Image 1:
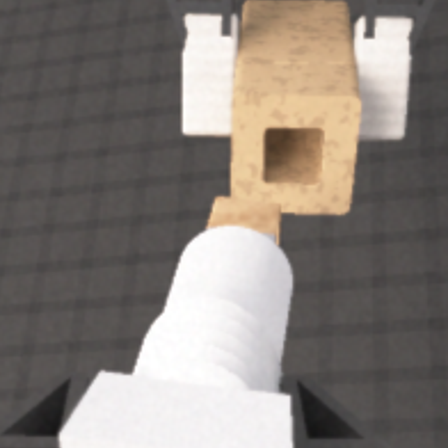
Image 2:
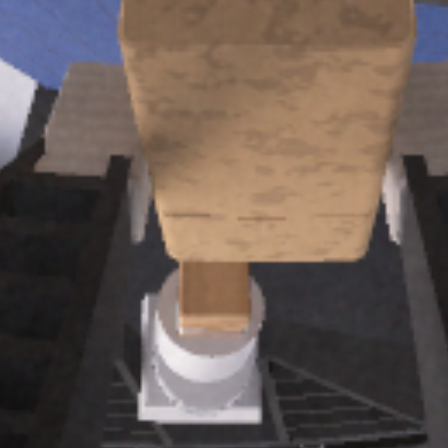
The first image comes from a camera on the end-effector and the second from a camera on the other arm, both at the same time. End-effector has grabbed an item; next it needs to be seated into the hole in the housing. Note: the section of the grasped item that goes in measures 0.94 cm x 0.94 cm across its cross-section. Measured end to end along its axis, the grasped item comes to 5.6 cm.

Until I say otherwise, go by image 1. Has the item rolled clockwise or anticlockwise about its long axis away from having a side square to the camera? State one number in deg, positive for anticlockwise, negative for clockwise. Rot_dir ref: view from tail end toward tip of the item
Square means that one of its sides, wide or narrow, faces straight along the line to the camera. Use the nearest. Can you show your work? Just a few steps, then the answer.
Across its tip, its midline runs from (216, 224) to (278, 231)
Square to the camera, that would run from (217, 220) to (277, 234)
So it's rolled about 8° anticlockwise
So: +8
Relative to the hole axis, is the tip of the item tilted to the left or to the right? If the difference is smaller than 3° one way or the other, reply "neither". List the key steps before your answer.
Tip at (247, 227)
30 mm back along its center line: (215, 363)
If it were straight, that would be at (237, 359)
The difference has a component of 22.3 px to the left
At about 8.35 px/mm, that's 22.3 / 8.35 = 2.7 mm
Its tail end leans asin(2.7 / 30) = 5° that way, so its tip points to the right
So: right
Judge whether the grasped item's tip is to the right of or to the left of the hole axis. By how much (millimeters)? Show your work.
Tip at (247, 227), hole at (293, 157)
Gap along the axis ≈ 30.3 mm
Pushed straight in, it lands at (254, 133)
Its miss has a component of 39.8 px to the left
Scale that way ≈ 5.86 px/mm
Offset = 39.8 / 5.86 = 6.8 mm
So: 6.8 mm left
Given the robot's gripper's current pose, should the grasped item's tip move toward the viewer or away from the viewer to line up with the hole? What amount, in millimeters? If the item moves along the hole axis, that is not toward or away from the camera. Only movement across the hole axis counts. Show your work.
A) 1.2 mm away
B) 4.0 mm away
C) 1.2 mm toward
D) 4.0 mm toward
Image 1: tip at (247, 227), hole at (293, 157)
Image 2: tip at (215, 285), hole at (267, 177)
Let g be the gap along the axis, d the offset away from image 1's camera, and s the offset to the right in image 1
s ≈ -6.8 mm
In image 1 it looks 9.4 mm out along the axis: 0.44 g + 0.9 d + 0.04 s = 9.4
In image 2 it looks 15.9 mm out along the axis: 0.41 g - 0.91 d + 0.01 s = 15.9
Solving: g = 30.1 mm, d = -4.0 mm
So: B
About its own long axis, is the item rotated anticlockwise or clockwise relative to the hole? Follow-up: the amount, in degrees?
2° clockwise
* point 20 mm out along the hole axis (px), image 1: (293, 217)
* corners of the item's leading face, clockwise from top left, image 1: (217, 196), (280, 203), (275, 257), (215, 250)
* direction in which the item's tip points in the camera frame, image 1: [0.15, -0.72, 0.68]
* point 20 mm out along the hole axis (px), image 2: (266, 236)
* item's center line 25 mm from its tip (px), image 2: (207, 325)
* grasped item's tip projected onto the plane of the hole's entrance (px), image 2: (204, 207)
